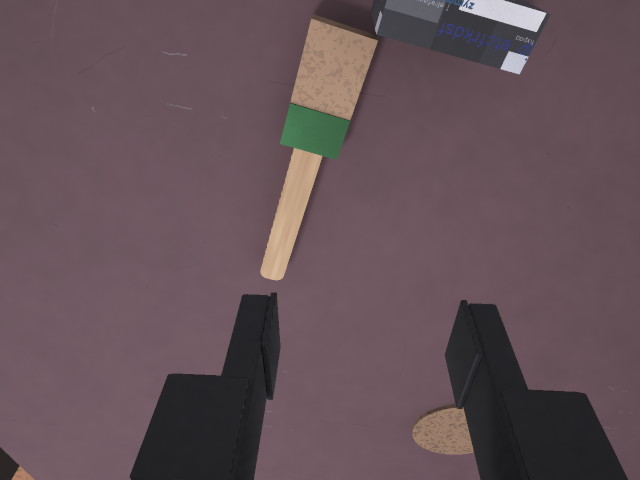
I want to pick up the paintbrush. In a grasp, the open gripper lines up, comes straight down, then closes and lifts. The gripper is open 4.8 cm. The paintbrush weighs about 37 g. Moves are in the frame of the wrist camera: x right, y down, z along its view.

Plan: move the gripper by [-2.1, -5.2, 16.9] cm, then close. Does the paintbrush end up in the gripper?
Yes

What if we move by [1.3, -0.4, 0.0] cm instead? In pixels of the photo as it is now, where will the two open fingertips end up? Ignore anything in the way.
[326, 305] and [500, 312]

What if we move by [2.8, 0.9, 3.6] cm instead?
[364, 327] and [498, 333]

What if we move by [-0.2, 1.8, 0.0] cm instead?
[273, 385] and [446, 393]

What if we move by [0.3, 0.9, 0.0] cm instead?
[289, 354] and [462, 361]

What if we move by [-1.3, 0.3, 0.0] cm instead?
[231, 331] and [404, 338]

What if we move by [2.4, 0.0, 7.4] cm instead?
[347, 290] and [455, 294]

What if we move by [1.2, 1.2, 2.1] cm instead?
[321, 344] and [468, 351]
